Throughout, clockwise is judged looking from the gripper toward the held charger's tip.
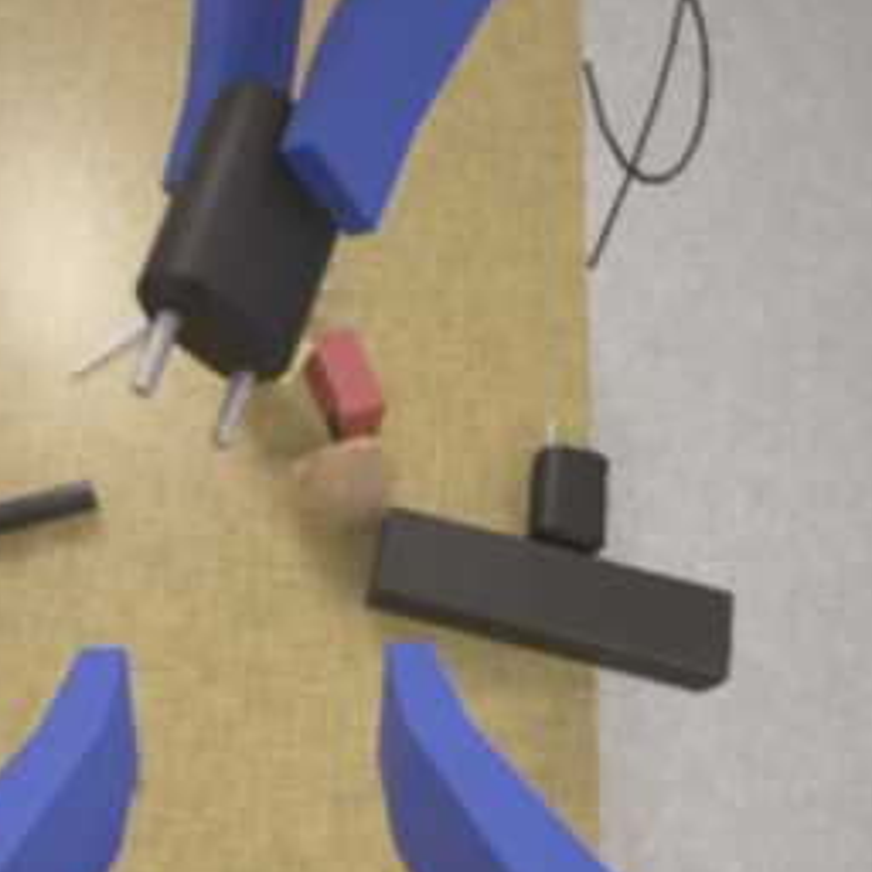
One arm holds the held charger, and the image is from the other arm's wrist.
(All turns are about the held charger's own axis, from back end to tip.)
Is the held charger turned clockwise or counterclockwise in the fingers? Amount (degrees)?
12.5° clockwise
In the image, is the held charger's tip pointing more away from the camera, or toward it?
toward
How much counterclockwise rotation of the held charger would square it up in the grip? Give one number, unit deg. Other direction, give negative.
12.5
